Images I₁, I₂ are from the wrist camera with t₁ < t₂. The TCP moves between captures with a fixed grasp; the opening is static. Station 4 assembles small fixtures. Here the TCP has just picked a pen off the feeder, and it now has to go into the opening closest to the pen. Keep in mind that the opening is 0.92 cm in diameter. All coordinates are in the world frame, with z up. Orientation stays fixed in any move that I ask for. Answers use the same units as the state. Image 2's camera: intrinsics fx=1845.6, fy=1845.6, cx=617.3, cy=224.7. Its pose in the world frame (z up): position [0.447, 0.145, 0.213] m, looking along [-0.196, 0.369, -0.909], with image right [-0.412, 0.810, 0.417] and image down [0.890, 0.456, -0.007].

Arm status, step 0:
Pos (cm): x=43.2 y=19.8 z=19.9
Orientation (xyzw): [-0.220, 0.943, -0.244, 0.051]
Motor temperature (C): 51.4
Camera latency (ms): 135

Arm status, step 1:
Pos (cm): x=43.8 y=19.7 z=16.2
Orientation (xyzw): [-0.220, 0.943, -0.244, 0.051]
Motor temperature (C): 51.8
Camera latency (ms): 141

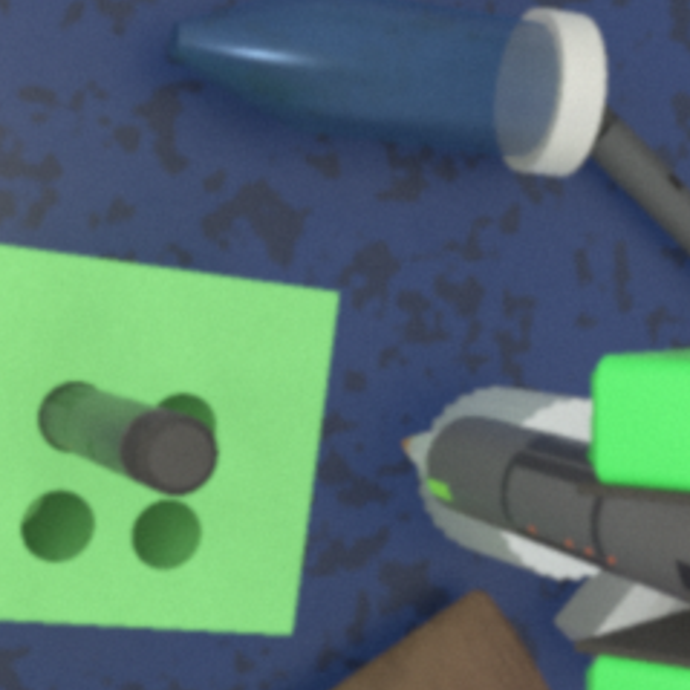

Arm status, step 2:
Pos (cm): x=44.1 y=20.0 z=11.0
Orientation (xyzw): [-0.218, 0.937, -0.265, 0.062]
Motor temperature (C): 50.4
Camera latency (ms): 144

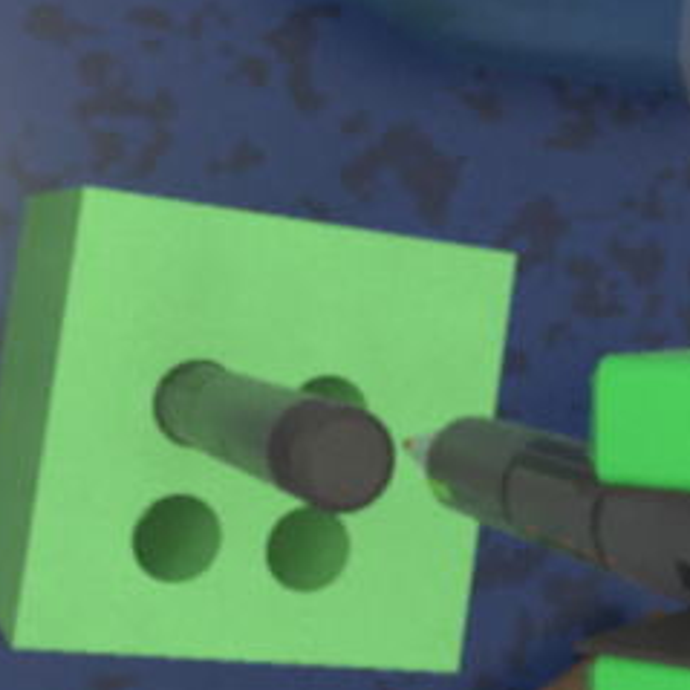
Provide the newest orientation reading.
[-0.218, 0.937, -0.265, 0.062]
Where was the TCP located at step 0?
x=43.2 y=19.8 z=19.9
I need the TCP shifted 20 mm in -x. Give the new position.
x=42.1 y=20.0 z=11.0
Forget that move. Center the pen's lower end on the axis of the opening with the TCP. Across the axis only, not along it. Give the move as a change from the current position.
x=0.0 y=0.0 z=0.0
